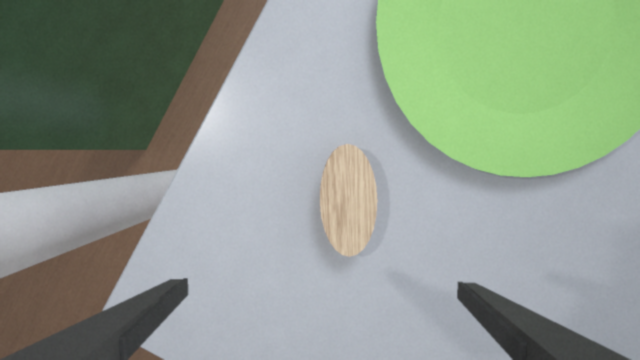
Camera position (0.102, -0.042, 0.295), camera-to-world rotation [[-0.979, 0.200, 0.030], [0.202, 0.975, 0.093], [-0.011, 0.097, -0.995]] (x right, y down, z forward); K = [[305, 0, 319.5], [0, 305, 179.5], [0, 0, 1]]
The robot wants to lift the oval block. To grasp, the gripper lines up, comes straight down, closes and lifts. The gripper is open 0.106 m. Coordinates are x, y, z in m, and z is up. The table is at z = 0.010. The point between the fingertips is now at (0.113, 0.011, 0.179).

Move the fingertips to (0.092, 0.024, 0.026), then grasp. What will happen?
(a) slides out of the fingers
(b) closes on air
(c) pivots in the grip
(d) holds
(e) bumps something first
d

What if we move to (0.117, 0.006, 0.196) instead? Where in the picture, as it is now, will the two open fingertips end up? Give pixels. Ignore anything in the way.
(152, 298) and (466, 301)
